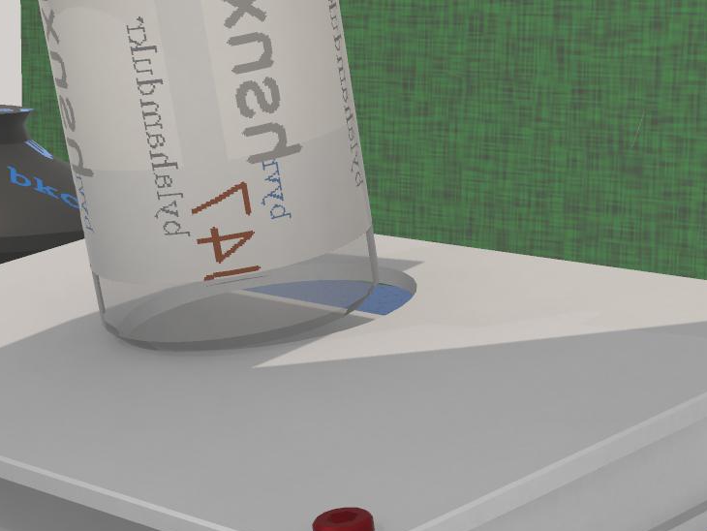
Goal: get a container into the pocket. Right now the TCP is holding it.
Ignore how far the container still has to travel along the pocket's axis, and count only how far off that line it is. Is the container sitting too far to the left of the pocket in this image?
Yes
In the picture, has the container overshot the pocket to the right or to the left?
It has overshot to the left.
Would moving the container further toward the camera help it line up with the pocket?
No
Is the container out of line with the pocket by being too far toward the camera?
Yes
